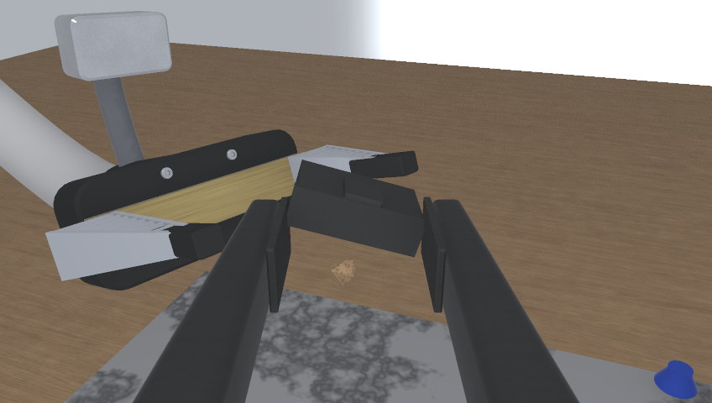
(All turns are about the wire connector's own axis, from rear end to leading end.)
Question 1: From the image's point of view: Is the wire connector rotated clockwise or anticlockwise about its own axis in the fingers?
Clockwise

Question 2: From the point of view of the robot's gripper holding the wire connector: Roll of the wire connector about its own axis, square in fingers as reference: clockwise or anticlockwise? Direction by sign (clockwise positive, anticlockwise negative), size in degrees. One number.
17

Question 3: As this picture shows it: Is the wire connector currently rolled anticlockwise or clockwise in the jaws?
Clockwise

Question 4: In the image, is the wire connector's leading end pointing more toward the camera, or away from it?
Away

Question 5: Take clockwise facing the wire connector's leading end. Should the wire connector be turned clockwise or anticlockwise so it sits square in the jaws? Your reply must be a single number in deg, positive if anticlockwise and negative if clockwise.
-17
